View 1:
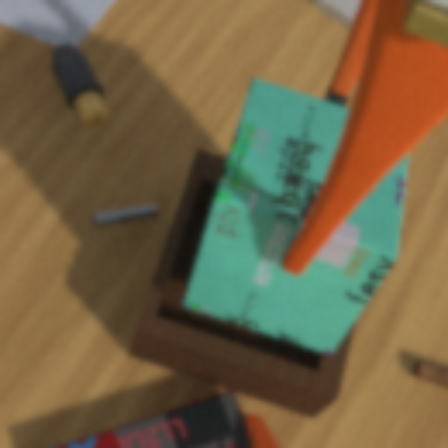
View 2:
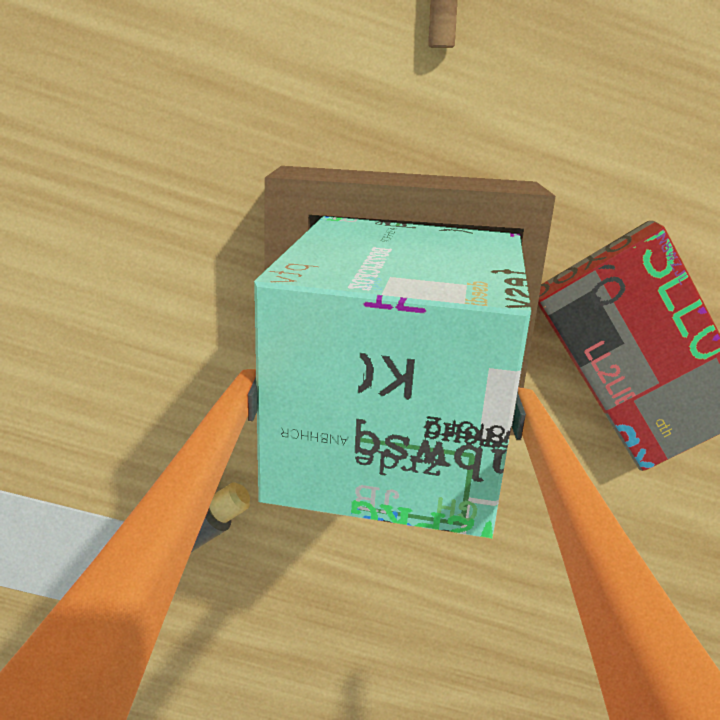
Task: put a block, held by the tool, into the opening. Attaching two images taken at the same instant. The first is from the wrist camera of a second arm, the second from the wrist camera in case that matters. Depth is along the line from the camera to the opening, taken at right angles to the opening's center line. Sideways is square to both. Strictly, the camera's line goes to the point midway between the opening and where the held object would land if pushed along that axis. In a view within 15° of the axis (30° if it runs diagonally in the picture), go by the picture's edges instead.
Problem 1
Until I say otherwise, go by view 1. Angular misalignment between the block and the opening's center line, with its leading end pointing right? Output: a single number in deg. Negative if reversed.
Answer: +4
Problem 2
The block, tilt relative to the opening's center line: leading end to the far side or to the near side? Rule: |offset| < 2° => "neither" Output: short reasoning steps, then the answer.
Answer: If it were straight, the block would be seen about 30° from end-on
It's seen about 36° from end-on
Its tail end leans 36 - 30 = 6° to the far side, so its leading end points to the near side
=> Near side
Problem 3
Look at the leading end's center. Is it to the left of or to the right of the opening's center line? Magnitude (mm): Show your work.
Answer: Leading end at (273,269), opening at (258,270)
Gap along the axis ≈ 5.9 mm
Pushed straight in, it lands at (269,276)
Its miss has a component of 12.0 px right
Scale that way ≈ 2.66 px/mm
Offset = 12.0 / 2.66 = 4.5 mm
=> Right, 4.5 mm
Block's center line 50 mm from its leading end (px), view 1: (310,185)
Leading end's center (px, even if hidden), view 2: (411,316)
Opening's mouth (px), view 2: (406,323)
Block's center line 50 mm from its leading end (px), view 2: (387,391)
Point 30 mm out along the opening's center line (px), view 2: (408,360)
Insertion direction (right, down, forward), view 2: [0.06, -0.39, 0.92]
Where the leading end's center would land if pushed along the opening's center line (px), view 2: (411,309)
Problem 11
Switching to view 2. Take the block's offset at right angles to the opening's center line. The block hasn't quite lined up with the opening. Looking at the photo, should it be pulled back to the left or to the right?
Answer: It should be pulled back to the left.
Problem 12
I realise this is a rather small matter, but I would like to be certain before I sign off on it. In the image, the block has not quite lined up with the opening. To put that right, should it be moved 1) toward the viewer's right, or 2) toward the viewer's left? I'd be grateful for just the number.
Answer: 2
